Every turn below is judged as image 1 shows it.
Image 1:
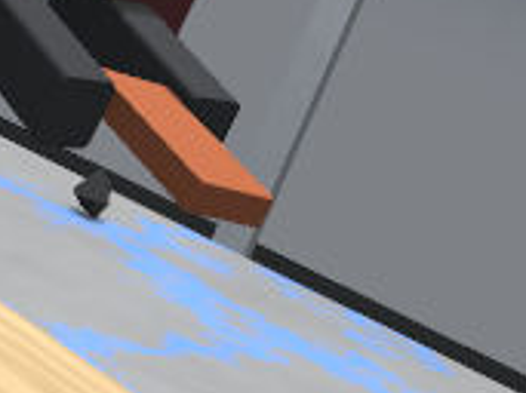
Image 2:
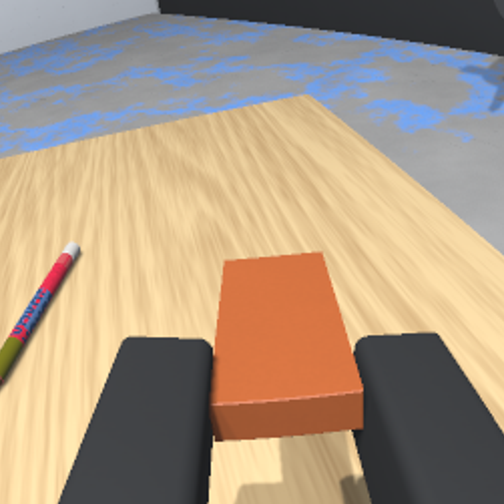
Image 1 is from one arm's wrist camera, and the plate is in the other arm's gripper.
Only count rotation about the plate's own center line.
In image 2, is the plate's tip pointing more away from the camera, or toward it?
away

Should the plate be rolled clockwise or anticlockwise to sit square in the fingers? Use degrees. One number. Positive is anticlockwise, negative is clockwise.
6
